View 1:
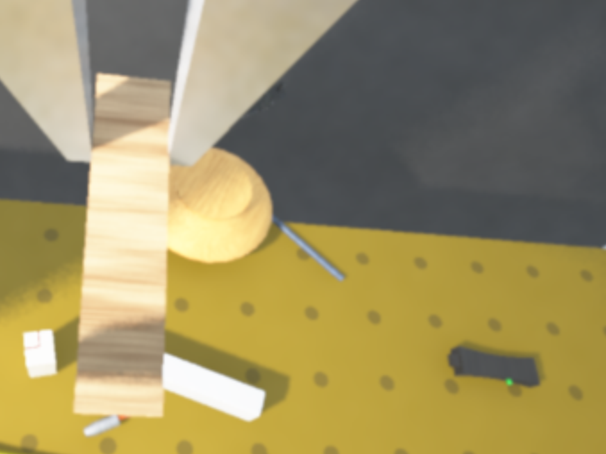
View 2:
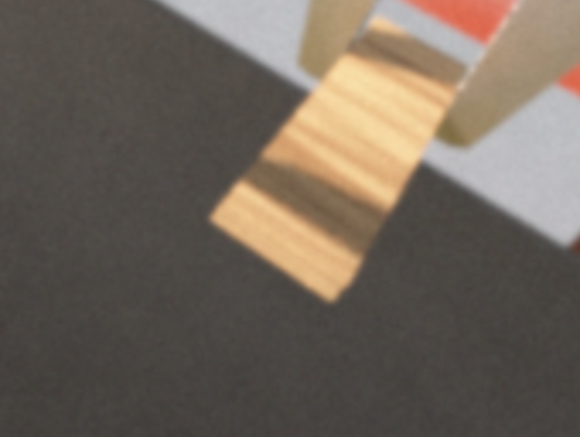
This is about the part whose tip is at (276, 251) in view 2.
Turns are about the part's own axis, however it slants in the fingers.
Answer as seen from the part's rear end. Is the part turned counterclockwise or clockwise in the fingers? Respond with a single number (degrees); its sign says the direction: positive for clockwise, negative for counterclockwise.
-5
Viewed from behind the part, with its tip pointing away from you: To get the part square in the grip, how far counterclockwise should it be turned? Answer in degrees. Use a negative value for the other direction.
-5
